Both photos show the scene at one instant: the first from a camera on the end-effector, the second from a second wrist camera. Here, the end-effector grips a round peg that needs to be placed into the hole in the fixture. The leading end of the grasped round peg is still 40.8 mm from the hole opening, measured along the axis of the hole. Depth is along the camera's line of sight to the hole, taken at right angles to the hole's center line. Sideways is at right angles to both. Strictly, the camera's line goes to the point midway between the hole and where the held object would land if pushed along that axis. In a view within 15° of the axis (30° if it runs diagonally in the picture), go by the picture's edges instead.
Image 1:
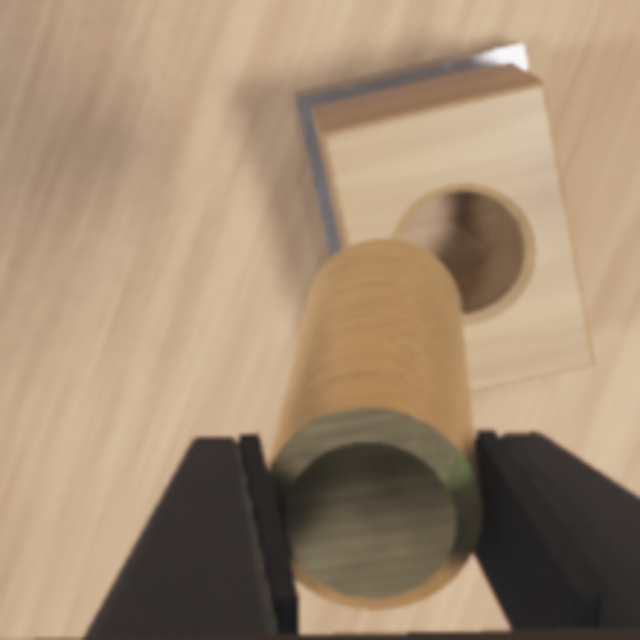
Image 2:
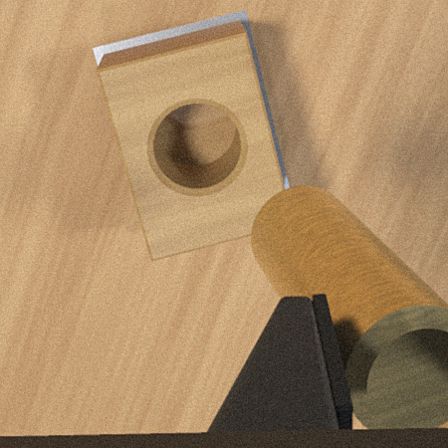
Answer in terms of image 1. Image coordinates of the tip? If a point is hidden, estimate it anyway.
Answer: (383, 307)
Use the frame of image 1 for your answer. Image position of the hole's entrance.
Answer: (462, 255)
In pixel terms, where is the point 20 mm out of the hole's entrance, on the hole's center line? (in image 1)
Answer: (488, 297)
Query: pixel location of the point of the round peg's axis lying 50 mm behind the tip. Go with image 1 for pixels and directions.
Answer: (371, 488)
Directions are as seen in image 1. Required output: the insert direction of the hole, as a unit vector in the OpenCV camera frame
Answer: [0.02, -0.24, 0.97]
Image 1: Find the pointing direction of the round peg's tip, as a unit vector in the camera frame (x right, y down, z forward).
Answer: [0.15, -0.24, 0.96]
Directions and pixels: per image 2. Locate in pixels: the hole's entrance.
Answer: (197, 148)
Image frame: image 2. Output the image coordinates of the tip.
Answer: (298, 231)
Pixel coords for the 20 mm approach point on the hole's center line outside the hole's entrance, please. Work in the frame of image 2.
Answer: (199, 173)
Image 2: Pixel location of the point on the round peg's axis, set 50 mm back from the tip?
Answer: (402, 358)
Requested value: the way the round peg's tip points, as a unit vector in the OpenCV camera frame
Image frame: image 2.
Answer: [-0.22, -0.24, 0.95]
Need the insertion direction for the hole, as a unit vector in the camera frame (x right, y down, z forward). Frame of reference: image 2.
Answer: [-0.09, -0.24, 0.97]
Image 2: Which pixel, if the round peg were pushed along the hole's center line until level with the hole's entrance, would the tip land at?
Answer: (274, 169)
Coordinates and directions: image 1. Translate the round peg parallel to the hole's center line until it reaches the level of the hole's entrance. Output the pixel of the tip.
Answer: (349, 221)
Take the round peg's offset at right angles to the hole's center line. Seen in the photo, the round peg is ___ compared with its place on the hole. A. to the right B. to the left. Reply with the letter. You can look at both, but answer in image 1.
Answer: B
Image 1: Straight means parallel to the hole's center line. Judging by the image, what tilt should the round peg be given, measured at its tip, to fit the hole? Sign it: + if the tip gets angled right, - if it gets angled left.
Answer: -7°
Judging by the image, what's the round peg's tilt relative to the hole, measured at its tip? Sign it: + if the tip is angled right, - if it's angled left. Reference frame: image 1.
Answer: 7°
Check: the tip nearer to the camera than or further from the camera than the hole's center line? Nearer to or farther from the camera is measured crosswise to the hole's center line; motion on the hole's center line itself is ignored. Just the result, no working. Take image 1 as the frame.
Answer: nearer
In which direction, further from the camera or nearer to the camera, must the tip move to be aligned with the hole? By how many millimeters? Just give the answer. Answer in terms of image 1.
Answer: further, 11.8 mm
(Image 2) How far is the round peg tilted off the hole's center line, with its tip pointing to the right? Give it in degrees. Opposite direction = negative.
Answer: -8
